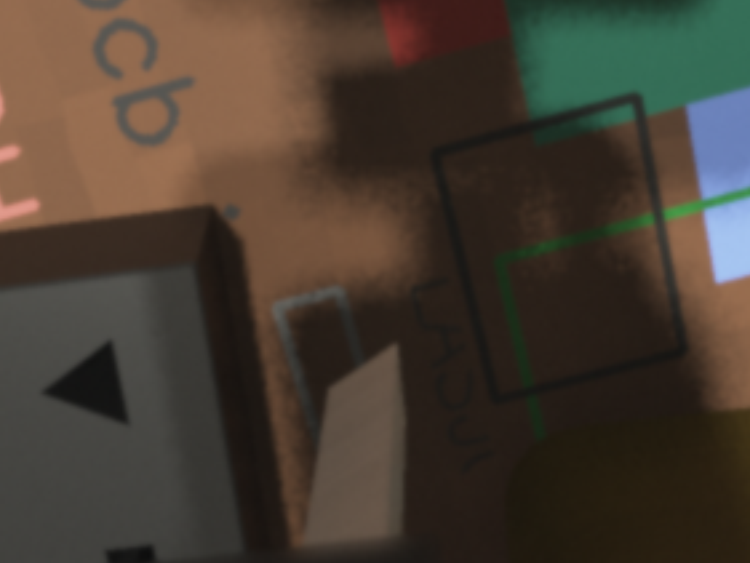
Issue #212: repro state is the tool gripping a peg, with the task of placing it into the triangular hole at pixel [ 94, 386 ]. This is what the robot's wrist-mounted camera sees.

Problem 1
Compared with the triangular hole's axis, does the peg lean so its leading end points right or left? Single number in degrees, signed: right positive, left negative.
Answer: 4
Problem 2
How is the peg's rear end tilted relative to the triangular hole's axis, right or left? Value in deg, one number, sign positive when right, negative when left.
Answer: -4
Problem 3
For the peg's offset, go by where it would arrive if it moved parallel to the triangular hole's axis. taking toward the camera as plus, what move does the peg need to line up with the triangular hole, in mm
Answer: -12.3 mm
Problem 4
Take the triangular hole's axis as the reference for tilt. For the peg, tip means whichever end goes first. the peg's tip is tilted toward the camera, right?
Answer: yes
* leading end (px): [376, 382]
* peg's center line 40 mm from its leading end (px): [364, 539]
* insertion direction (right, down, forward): [-0.02, -0.40, 0.91]
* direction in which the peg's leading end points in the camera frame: [0.05, -0.42, 0.90]
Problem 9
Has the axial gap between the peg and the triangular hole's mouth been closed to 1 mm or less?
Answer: no
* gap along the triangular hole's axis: 1.41 cm
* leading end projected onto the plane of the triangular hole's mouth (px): [372, 344]
